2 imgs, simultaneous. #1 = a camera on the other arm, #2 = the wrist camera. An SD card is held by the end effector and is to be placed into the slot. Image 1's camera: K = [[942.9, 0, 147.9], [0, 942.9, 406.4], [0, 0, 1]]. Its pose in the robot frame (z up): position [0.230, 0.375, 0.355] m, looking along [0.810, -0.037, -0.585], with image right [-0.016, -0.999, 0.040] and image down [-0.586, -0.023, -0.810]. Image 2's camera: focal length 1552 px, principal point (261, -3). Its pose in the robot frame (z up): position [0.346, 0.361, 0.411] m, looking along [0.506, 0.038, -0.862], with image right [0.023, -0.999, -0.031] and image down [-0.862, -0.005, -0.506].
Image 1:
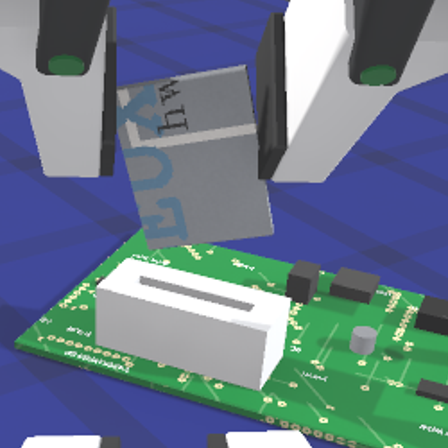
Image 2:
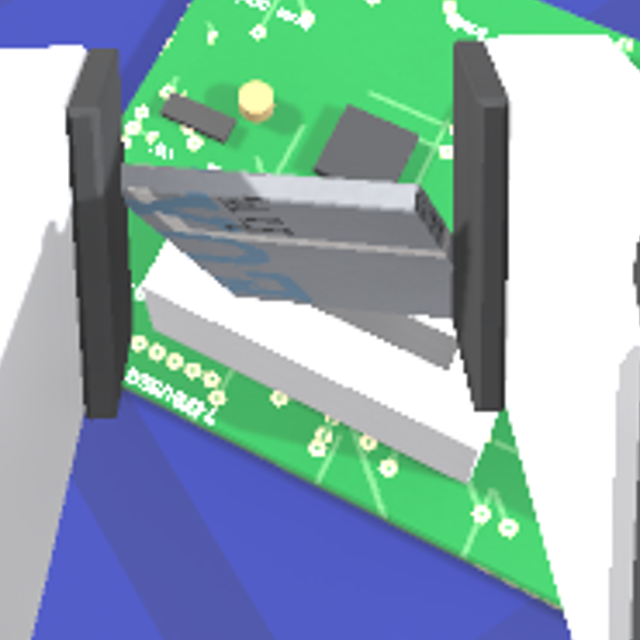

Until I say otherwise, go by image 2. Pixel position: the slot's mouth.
(338, 300)
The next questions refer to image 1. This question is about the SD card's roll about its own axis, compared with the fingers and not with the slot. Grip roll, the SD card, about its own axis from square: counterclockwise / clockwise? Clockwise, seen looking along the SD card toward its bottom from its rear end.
clockwise
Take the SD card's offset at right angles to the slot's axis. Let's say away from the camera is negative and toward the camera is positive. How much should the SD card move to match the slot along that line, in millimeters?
-5 mm
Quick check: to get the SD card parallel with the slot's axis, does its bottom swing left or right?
left
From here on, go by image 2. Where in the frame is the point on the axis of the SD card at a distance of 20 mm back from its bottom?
(302, 234)
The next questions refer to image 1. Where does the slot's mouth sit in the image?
(193, 292)
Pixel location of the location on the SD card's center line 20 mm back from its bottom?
(189, 143)
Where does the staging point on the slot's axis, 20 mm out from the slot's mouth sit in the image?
(200, 200)
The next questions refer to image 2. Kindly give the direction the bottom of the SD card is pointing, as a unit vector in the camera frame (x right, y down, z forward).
[0.29, 0.43, 0.86]
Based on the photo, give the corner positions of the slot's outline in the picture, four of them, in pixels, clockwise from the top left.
(233, 232), (462, 339), (448, 371), (217, 261)
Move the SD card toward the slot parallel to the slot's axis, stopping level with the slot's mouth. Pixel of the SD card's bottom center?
(358, 347)
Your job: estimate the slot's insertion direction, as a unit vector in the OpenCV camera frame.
[0.03, 0.51, 0.86]
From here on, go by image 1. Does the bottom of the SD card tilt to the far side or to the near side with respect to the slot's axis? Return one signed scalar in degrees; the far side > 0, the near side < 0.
6
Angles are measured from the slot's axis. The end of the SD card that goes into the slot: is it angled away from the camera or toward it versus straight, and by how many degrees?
Away from the camera, 6°
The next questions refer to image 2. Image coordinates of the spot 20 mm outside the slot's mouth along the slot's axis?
(340, 223)
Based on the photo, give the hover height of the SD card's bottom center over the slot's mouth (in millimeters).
14
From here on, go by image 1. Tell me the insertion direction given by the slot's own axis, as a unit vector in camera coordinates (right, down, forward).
[-0.04, 0.81, 0.58]
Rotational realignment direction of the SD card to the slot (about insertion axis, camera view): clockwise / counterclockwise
clockwise
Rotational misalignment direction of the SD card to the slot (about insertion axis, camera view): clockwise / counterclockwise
counterclockwise
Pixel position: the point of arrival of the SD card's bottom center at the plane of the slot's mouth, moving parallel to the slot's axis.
(204, 304)
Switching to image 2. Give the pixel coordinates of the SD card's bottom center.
(362, 299)
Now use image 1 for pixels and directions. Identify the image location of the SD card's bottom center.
(210, 240)
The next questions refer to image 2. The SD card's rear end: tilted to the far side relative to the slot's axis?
no
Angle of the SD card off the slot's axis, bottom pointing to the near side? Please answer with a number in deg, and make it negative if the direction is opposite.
-5
